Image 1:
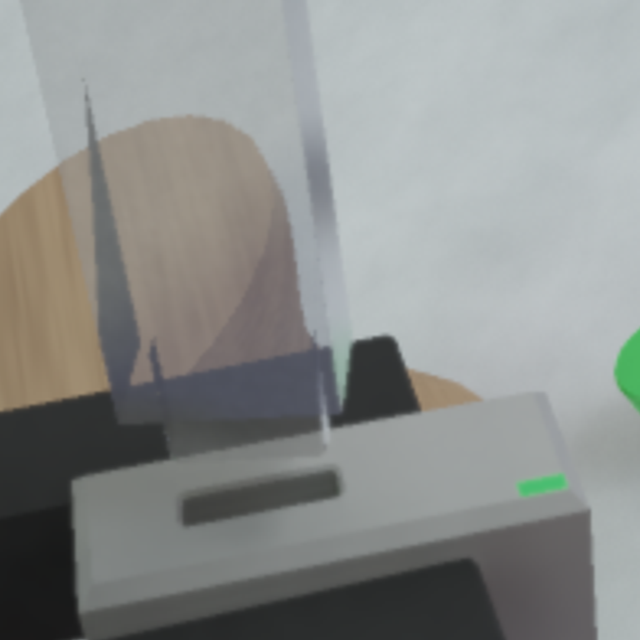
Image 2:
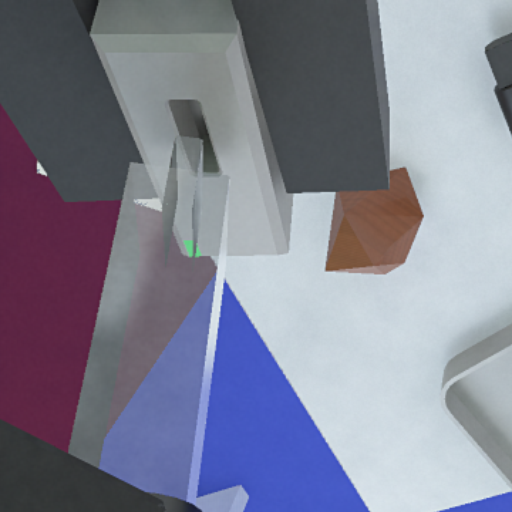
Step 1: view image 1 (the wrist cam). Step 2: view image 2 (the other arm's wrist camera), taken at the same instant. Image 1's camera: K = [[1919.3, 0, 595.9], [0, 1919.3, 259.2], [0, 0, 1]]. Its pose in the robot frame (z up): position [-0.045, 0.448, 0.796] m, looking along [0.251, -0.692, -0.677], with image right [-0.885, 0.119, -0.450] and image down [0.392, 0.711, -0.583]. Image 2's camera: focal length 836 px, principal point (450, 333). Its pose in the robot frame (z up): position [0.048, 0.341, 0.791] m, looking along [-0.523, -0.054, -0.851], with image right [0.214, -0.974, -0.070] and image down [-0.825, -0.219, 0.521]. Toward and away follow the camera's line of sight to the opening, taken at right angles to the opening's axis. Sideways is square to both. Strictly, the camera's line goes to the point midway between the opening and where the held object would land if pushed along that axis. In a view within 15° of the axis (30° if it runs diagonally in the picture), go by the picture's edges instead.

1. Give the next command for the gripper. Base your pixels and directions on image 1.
Twist the held insert 13° counterclockwise, as seen from its tail end. Then slide it straight in.

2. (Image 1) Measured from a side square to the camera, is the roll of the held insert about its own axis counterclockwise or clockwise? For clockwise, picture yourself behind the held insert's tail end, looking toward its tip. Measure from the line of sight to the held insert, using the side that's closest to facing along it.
Clockwise
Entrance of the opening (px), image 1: (259, 494)
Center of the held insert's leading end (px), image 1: (251, 447)
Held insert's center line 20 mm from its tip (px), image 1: (205, 195)
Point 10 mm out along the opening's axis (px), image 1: (238, 378)
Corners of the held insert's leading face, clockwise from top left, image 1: (180, 438), (326, 431), (323, 456), (175, 463)
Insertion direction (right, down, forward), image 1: [0.04, 0.82, 0.57]
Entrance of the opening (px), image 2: (194, 140)
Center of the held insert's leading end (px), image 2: (189, 170)
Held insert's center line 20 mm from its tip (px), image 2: (161, 340)
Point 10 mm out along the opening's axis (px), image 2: (182, 215)
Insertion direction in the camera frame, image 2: [-0.03, -0.86, 0.51]
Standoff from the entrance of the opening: 4.2 mm
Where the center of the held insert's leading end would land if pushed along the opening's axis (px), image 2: (194, 140)
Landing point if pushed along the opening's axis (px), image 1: (260, 494)

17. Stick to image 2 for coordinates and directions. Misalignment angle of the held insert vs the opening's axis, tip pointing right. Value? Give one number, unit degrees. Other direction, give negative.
0

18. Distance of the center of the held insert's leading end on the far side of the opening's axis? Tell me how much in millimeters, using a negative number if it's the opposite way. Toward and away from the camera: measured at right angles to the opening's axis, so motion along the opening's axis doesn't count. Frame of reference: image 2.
0.0
